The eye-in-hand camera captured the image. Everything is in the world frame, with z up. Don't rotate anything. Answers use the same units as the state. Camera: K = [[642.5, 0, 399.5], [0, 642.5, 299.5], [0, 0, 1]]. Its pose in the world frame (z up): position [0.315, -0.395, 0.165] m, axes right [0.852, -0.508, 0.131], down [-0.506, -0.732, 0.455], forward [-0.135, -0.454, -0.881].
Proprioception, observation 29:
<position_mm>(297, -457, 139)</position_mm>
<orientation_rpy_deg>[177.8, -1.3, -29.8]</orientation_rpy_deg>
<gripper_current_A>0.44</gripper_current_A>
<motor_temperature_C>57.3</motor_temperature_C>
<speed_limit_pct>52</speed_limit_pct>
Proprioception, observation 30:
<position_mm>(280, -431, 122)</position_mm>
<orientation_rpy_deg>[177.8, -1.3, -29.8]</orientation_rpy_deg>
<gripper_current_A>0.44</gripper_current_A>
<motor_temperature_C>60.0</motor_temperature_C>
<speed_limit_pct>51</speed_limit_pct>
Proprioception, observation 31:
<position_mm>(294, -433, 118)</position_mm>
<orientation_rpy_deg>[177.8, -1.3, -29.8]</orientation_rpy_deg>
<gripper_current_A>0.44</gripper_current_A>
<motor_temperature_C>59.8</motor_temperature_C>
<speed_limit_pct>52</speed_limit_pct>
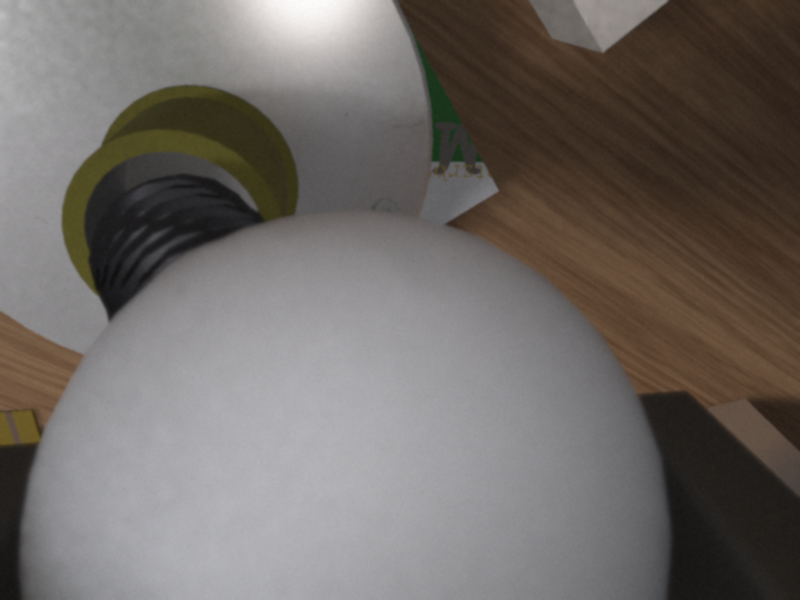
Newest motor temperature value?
59.8 C
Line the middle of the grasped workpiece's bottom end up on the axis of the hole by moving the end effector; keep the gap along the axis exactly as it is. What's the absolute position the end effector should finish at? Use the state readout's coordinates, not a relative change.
(293, -432, 118)
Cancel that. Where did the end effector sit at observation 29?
(297, -457, 139)
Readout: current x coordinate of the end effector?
294 mm
